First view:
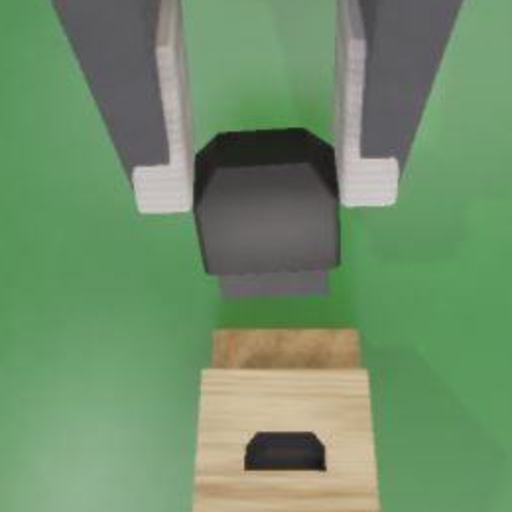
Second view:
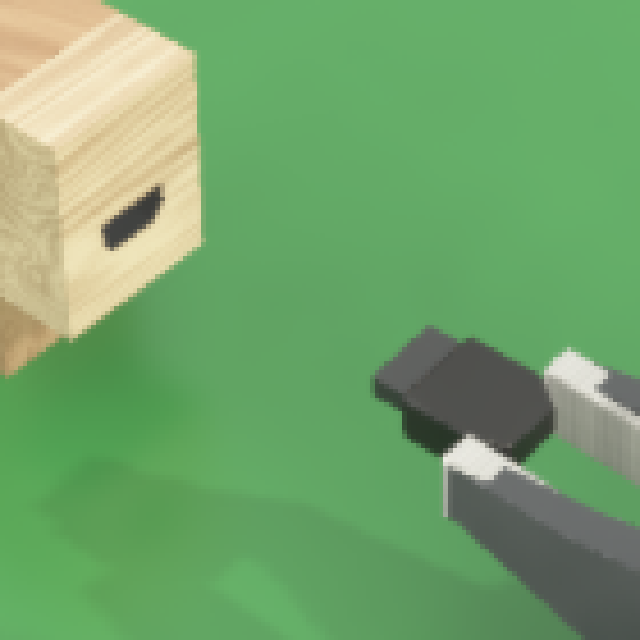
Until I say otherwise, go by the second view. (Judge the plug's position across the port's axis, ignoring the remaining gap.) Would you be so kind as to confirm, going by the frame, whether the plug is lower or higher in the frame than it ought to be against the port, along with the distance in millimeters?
Higher, 2.4 mm
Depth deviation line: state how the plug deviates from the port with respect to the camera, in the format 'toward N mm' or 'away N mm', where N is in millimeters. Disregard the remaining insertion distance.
toward 2.9 mm
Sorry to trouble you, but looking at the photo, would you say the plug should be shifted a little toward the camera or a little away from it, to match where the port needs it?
away
